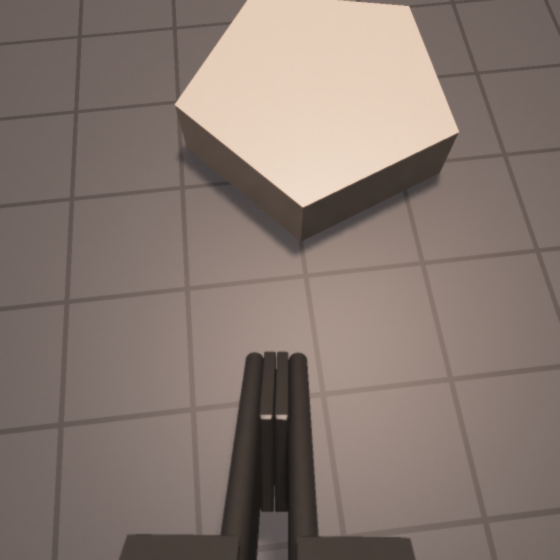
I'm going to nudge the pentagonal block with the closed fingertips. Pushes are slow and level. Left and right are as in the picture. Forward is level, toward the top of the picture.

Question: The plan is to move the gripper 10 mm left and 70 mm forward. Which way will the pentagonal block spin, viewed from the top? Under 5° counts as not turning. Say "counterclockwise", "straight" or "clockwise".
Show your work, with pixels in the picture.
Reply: The push goes from [276, 394] to [239, 134].
In the picture, it goes mostly up.
The center of mass is at [317, 105].
The push's line passes left of the center of mass.
Pushing up, left of the center of mass, turns it clockwise.
Answer: clockwise
